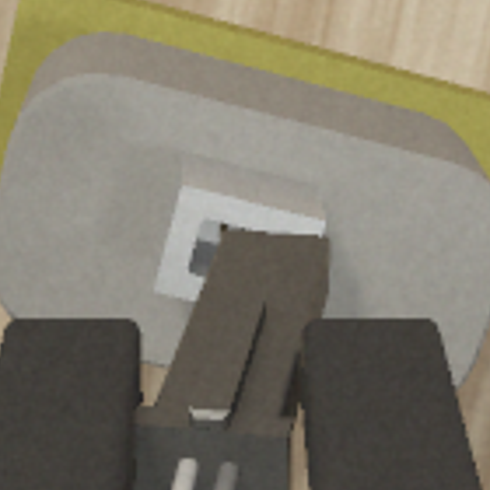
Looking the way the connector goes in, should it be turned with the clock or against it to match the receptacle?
With it

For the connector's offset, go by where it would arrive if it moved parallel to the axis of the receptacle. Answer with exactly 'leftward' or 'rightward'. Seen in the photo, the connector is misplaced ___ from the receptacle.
rightward

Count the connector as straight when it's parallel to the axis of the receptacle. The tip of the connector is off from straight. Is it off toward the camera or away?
toward

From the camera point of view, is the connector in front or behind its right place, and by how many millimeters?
In front, 7.0 mm

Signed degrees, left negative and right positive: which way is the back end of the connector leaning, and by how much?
-13°

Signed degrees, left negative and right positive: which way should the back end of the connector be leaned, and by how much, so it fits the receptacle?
+13°
